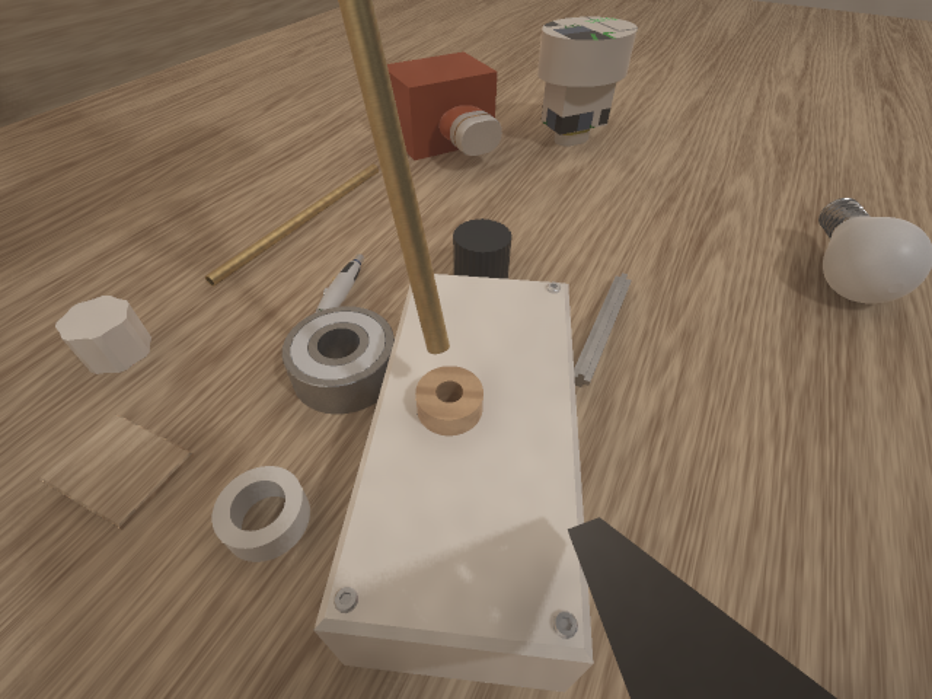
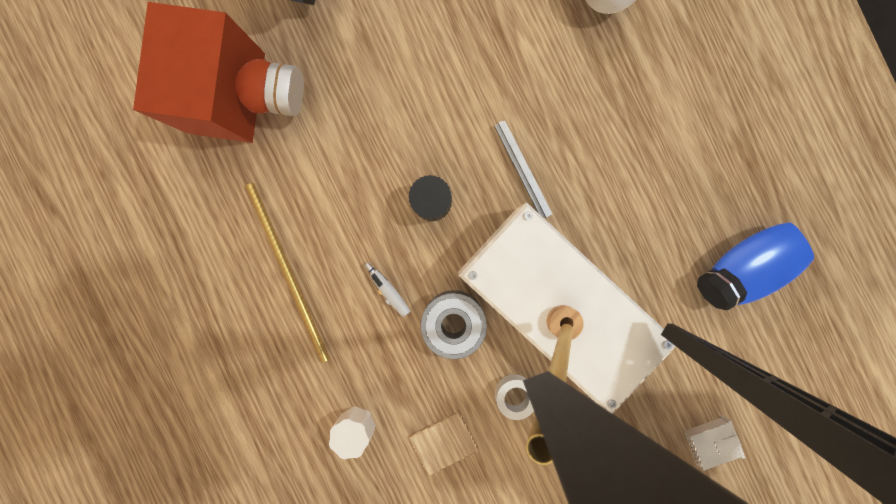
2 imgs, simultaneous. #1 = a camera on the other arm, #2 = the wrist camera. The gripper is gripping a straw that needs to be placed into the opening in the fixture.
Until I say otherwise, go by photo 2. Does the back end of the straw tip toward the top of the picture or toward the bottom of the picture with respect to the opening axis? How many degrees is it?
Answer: 0.8° up

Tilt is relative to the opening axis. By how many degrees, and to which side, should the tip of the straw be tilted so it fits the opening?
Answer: 18.6° to the left

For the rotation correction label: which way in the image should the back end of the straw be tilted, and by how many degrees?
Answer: Right, 18.6°

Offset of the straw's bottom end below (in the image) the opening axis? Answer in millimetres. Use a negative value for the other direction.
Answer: +0.2
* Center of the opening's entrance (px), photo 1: (449, 391)
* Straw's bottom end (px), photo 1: (438, 347)
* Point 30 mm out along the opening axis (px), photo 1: (447, 305)
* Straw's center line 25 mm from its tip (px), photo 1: (415, 250)
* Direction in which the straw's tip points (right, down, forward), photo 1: [0.17, 0.84, 0.52]
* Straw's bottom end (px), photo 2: (566, 329)
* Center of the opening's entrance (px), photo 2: (566, 323)
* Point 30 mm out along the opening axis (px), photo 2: (586, 337)
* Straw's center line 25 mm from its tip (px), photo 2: (564, 340)
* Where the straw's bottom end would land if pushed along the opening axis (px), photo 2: (559, 324)
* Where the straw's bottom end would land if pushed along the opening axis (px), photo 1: (440, 382)

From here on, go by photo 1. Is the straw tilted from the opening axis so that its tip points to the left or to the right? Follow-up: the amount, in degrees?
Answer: 9.5° right

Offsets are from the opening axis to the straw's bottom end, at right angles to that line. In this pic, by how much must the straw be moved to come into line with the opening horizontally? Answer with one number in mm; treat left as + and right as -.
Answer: -2.3 mm
